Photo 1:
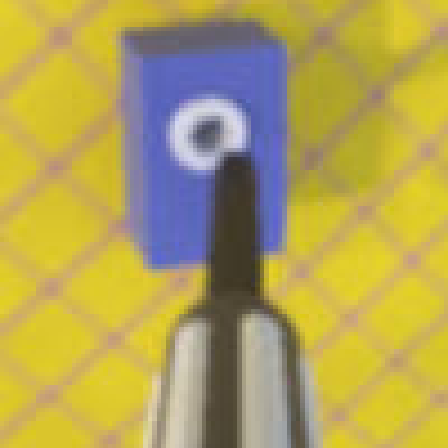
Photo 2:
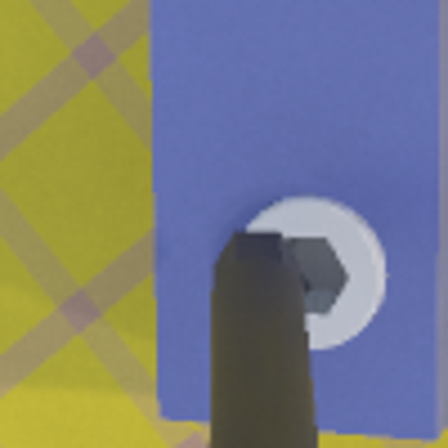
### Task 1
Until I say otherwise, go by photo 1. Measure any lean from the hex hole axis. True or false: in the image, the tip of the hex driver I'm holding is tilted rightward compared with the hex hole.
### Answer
True

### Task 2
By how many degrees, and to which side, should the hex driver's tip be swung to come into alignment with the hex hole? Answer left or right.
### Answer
18 degrees, left

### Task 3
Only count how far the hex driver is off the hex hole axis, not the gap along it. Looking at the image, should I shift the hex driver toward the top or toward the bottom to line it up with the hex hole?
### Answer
Shift it toward the top of the image.

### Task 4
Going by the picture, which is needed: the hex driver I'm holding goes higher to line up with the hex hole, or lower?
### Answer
higher

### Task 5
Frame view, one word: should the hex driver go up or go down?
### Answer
up

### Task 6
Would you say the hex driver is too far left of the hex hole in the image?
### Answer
No

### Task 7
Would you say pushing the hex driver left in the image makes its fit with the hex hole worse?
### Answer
No

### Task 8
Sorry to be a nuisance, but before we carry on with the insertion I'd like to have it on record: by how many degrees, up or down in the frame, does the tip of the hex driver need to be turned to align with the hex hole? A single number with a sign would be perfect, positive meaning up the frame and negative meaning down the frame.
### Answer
+5°

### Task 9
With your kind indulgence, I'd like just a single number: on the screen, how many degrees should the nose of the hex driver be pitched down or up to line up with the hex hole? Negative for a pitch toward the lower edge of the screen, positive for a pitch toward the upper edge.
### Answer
+5°

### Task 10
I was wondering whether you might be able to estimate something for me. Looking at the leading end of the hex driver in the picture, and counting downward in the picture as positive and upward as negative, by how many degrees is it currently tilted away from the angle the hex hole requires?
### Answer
+5°
